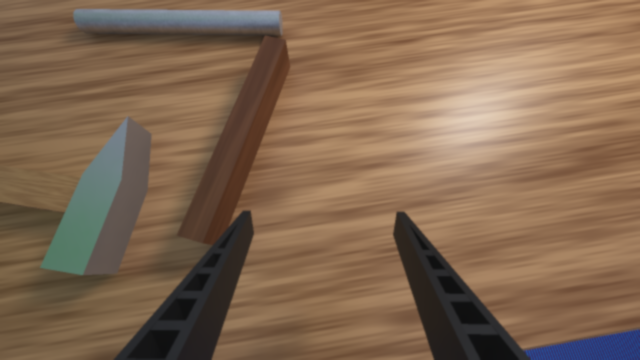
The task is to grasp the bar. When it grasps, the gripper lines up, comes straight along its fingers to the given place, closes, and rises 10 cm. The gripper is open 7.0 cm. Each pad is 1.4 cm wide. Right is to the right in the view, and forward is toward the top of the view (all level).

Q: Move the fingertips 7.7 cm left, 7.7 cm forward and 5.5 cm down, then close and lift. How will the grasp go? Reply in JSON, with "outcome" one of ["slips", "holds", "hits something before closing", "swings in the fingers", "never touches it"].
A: {"outcome": "holds"}
